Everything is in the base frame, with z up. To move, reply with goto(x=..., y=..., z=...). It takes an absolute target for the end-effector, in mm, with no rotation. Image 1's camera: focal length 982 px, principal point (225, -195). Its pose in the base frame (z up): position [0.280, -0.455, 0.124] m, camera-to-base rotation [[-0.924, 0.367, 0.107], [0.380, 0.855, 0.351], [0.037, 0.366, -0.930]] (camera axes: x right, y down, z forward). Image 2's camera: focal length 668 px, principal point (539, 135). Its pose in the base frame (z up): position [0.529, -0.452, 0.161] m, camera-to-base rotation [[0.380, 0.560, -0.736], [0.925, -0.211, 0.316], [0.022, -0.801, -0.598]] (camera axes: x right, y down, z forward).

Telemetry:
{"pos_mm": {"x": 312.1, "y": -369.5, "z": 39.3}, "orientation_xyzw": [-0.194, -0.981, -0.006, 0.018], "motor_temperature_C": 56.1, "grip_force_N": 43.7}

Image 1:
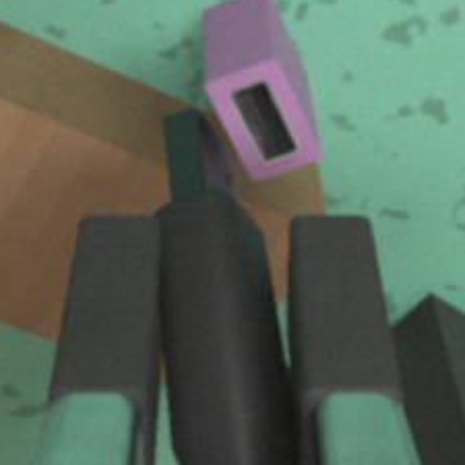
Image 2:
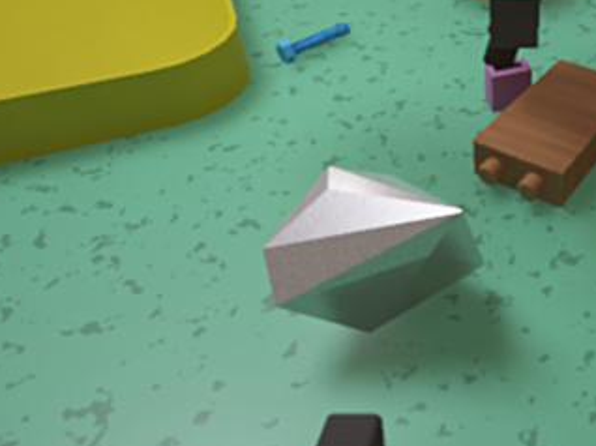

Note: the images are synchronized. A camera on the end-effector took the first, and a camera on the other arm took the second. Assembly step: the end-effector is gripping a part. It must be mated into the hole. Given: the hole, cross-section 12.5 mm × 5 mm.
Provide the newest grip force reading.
43.7 N
